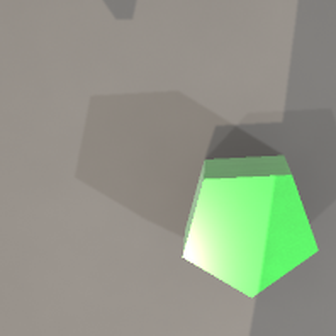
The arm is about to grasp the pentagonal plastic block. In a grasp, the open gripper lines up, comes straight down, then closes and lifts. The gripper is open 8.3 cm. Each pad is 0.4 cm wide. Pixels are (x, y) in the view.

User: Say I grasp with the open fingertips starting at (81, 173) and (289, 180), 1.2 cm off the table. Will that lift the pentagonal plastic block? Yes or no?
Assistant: No
